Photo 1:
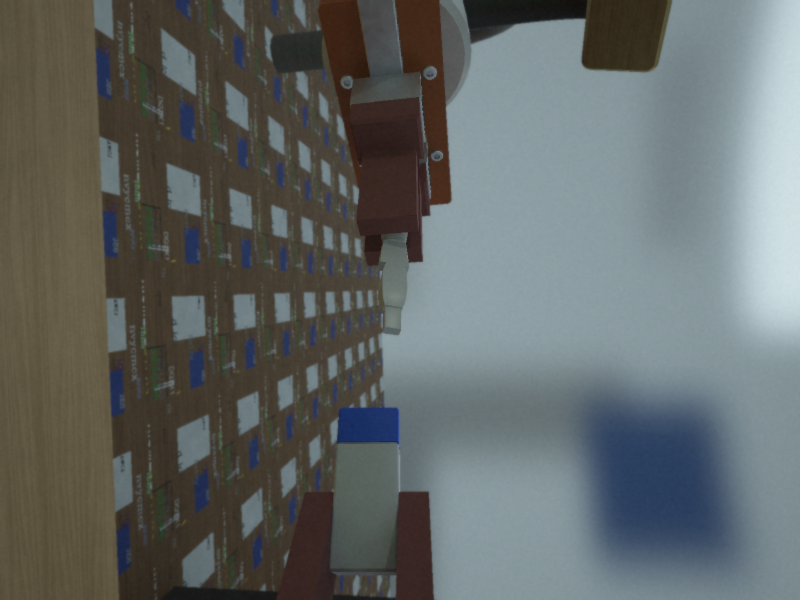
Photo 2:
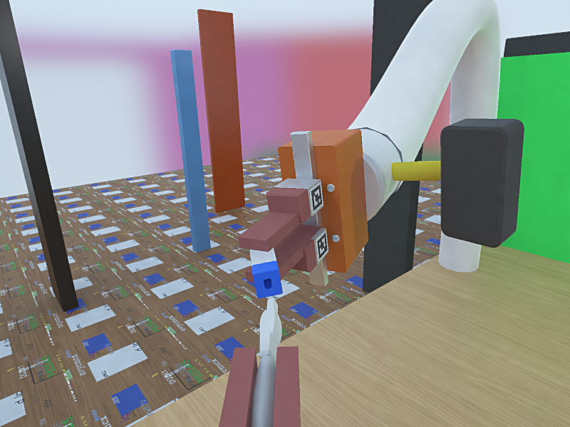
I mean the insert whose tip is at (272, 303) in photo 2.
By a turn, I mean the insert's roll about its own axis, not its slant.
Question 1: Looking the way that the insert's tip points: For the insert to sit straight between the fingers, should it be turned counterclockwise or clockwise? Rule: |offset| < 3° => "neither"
clockwise
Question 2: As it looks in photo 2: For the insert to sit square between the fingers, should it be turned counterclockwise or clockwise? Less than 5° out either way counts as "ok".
clockwise
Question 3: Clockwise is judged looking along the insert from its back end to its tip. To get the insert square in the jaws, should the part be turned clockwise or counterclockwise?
clockwise
